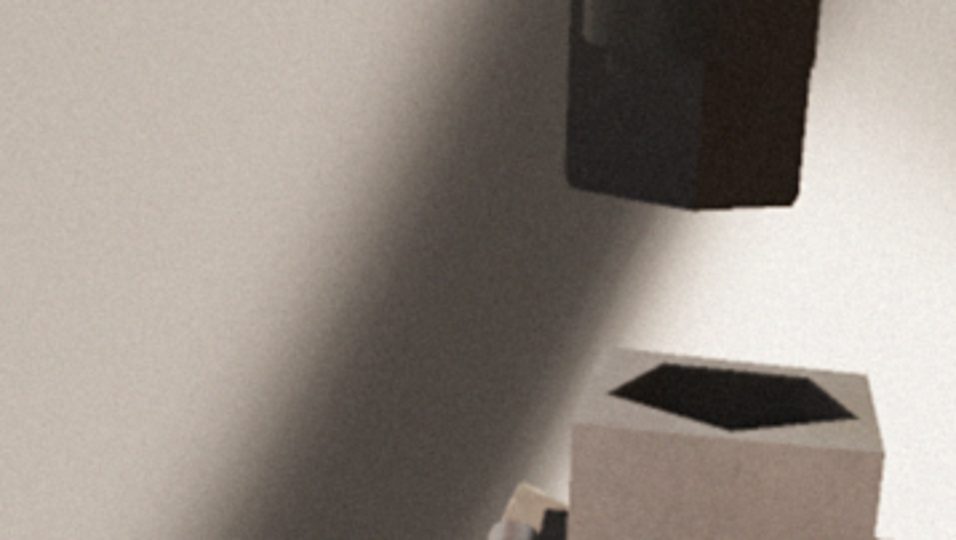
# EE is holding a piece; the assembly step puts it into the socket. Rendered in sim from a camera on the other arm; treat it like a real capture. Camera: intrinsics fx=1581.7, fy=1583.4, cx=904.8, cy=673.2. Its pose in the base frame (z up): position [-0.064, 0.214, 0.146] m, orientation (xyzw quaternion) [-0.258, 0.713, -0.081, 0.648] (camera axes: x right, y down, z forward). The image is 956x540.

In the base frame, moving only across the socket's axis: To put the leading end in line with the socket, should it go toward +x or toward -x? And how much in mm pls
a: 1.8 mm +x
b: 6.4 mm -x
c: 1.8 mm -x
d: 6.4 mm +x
c
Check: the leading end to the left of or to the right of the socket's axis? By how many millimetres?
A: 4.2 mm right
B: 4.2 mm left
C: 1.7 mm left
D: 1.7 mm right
B
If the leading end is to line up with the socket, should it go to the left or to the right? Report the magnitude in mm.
right, 4.2 mm
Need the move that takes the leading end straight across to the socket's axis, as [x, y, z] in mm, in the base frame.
[-1.8, -1.3, -4.2]
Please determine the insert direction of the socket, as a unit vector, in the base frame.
[0.16, 0.92, -0.36]
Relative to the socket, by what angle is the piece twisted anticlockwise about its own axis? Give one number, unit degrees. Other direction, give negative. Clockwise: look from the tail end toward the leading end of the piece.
9
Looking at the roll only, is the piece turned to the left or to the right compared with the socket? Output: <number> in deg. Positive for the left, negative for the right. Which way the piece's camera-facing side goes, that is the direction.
-9
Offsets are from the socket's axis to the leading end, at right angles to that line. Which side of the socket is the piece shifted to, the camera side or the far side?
The far side, 2.3 mm.
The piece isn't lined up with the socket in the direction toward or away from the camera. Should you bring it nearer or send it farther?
Nearer
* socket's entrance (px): [734, 395]
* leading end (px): [679, 192]
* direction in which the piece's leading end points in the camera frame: [-0.12, 0.90, 0.41]
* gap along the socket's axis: 11.7 mm
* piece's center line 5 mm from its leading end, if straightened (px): [685, 106]
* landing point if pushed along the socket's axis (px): [668, 380]
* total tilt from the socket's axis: 0°
